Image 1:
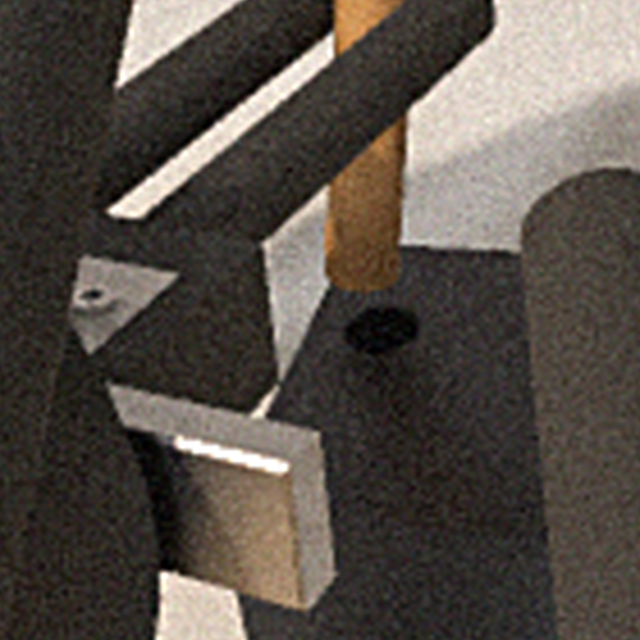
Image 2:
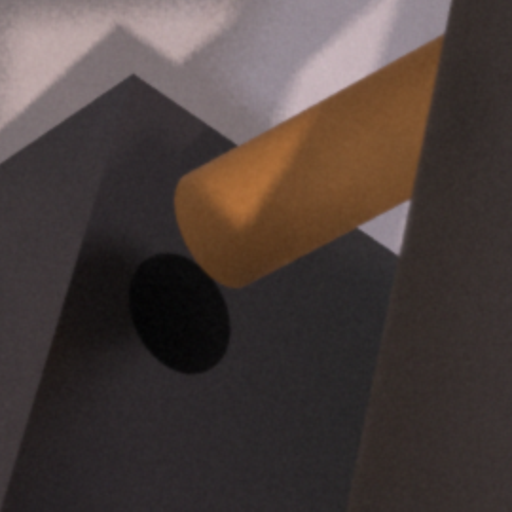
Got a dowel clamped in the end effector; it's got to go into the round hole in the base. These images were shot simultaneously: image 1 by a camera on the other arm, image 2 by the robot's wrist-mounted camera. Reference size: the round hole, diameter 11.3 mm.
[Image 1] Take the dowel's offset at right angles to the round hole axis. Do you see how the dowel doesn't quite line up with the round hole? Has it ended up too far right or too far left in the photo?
It's ended up too far left.

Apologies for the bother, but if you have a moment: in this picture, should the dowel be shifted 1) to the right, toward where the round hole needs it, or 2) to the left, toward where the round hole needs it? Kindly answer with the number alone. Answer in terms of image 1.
1

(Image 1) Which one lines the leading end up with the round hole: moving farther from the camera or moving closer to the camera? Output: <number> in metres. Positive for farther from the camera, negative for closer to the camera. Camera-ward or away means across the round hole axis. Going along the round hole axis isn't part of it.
-0.0045

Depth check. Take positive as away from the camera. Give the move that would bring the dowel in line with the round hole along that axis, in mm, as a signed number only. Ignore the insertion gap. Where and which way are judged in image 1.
-4.5

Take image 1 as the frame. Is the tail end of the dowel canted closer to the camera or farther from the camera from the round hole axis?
Farther

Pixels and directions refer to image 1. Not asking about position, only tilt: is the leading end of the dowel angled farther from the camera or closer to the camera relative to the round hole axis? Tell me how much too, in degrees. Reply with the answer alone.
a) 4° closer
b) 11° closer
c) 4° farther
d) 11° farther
a

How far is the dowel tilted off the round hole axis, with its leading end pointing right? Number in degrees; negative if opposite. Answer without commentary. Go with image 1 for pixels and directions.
-11

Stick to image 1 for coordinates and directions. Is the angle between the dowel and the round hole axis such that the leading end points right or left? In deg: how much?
11° left

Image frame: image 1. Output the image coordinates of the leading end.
[361, 272]

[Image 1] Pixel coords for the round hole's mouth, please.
[381, 329]

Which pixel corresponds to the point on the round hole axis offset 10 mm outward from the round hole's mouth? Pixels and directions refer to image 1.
[372, 272]

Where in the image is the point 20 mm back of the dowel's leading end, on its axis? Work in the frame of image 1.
[367, 149]

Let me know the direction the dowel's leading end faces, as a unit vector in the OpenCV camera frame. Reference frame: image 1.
[-0.05, 0.93, 0.36]

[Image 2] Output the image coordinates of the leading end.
[216, 229]

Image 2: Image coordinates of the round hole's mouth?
[181, 312]

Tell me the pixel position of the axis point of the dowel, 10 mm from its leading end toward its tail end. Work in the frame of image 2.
[310, 179]

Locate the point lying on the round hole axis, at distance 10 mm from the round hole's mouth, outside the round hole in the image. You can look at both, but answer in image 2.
[259, 267]

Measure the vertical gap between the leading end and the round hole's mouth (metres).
0.0073

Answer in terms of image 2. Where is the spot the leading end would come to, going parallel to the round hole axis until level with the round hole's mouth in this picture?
[161, 262]

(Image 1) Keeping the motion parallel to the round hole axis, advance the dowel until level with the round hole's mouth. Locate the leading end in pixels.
[368, 313]
